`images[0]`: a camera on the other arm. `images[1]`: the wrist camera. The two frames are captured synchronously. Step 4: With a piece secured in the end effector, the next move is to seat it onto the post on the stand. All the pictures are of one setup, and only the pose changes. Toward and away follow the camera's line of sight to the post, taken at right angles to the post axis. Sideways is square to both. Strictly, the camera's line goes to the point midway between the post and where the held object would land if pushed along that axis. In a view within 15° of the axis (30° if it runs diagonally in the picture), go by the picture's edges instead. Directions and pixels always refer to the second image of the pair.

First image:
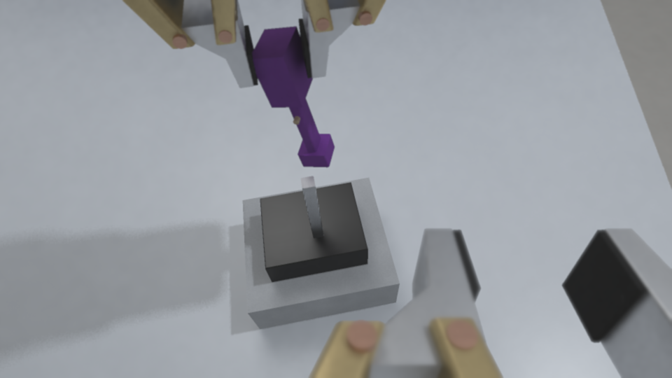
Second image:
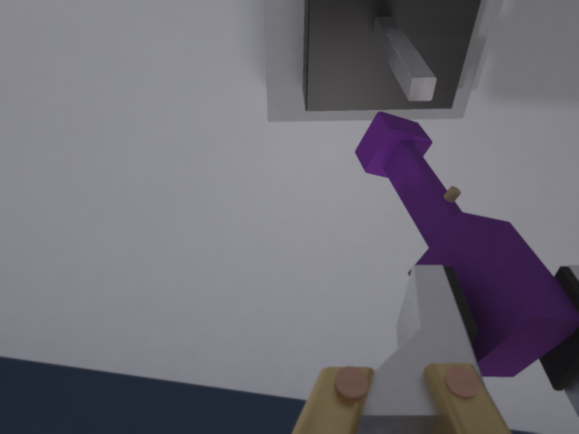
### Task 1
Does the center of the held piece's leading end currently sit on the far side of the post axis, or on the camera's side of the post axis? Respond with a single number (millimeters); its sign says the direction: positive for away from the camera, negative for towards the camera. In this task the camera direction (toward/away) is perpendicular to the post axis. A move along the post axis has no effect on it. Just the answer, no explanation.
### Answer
7.7
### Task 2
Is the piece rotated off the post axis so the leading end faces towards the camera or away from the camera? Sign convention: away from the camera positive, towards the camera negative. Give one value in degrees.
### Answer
-7
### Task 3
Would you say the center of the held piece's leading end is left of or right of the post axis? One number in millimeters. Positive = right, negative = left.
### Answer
-14.1
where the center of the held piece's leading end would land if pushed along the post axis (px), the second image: (385, 135)

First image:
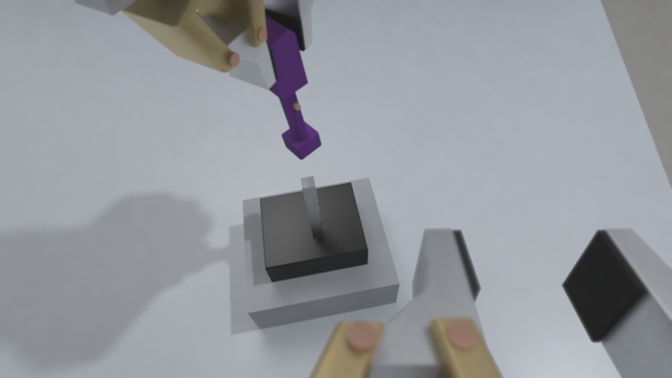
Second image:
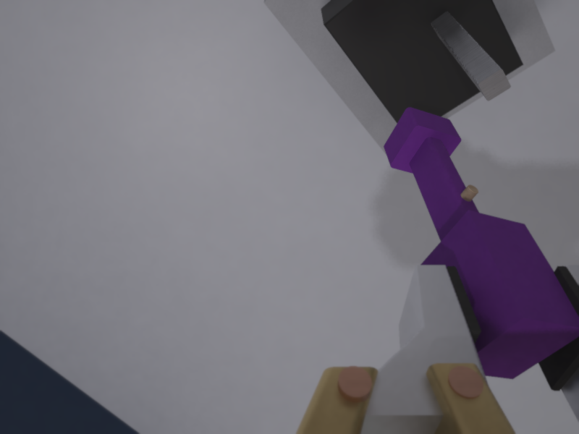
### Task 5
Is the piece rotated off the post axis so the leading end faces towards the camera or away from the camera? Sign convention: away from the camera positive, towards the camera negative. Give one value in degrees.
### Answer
-5
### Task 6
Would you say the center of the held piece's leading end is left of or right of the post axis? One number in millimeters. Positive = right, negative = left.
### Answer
-23.4
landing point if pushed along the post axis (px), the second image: (415, 131)

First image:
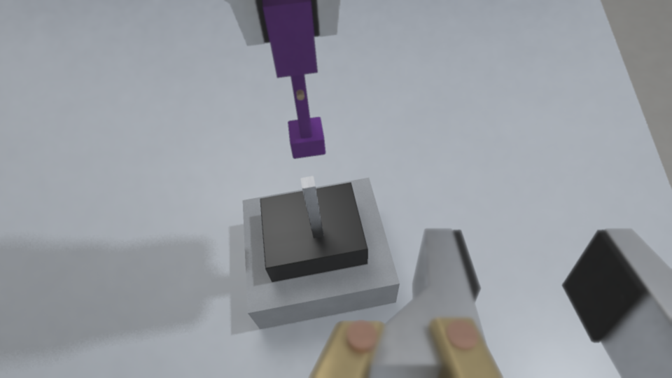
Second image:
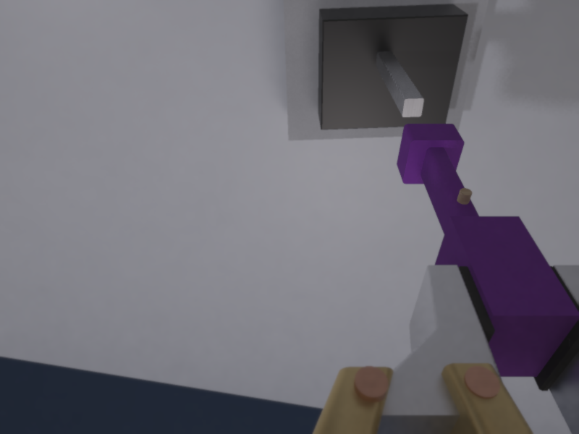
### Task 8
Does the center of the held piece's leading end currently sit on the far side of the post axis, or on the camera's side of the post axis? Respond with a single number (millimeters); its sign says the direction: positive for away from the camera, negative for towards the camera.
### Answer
-1.9
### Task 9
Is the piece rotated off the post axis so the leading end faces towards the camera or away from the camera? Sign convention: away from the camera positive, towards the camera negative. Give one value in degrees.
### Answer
-2
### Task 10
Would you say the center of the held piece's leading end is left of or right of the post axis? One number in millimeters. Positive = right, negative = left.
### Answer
-2.6
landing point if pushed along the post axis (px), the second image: (403, 107)
